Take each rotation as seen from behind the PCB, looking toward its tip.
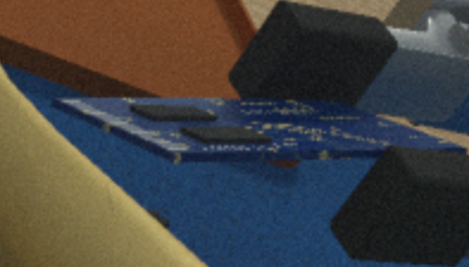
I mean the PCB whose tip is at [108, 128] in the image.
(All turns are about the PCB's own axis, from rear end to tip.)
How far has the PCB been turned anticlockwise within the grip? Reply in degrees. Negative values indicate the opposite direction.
-28
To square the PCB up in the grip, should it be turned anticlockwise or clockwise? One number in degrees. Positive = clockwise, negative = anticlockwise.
-28
